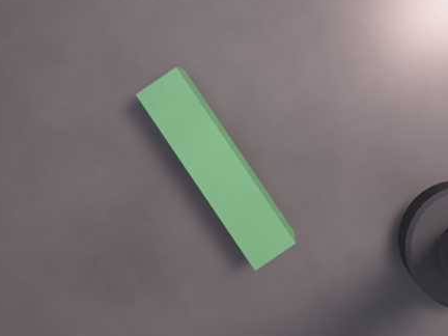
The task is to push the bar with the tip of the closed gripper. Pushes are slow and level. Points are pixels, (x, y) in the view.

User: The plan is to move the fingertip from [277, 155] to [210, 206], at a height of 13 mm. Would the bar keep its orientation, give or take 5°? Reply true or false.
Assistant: false
